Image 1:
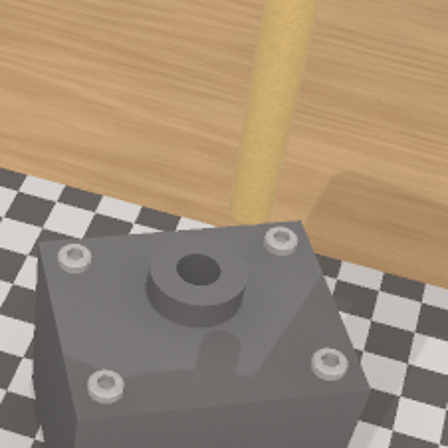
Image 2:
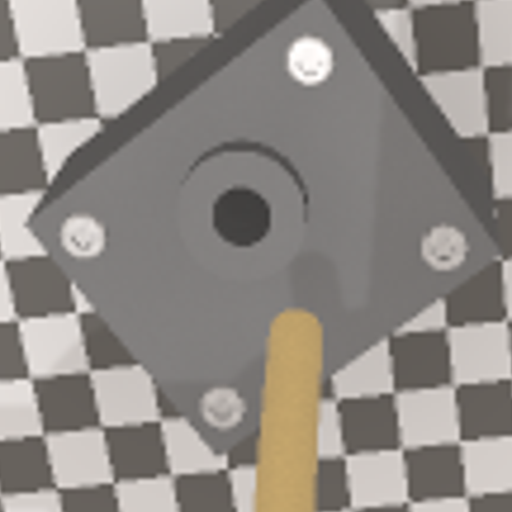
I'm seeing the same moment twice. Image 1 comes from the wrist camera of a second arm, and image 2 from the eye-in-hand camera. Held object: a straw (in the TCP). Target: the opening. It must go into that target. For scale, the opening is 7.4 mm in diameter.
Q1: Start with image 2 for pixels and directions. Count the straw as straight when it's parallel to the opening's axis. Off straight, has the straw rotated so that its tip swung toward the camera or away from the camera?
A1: Toward the camera
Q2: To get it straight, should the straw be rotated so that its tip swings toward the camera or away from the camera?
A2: Away from the camera
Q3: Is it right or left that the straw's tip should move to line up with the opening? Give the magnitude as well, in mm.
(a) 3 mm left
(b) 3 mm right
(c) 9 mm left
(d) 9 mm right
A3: c
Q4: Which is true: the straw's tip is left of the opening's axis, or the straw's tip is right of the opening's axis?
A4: Right
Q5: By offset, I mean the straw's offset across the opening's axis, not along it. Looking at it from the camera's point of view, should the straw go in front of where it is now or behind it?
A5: front
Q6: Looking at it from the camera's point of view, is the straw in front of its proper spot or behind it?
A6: behind
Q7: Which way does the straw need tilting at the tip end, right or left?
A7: Right
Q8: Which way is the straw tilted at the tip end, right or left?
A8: Left
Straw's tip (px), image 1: (250, 207)
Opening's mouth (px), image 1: (198, 269)
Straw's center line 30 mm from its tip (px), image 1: (282, 48)
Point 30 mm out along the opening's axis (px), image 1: (228, 122)
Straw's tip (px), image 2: (296, 334)
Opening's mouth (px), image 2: (241, 217)
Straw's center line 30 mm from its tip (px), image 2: (286, 466)
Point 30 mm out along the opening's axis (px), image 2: (222, 287)
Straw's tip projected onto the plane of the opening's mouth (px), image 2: (304, 277)
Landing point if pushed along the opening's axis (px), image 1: (224, 316)
